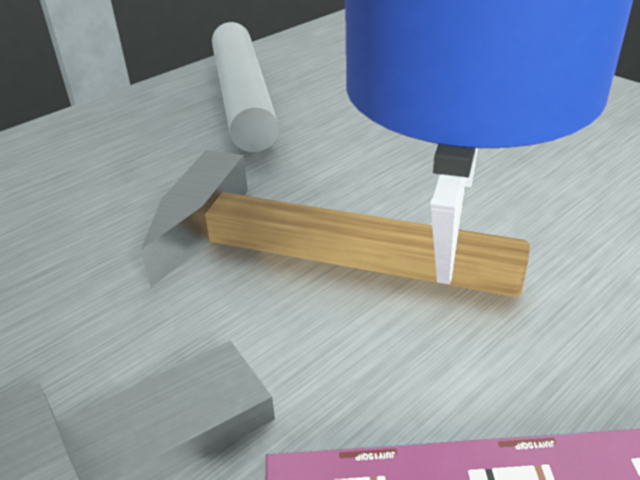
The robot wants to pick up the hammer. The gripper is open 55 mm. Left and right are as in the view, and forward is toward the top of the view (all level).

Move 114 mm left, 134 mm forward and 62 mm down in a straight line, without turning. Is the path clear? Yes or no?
Yes
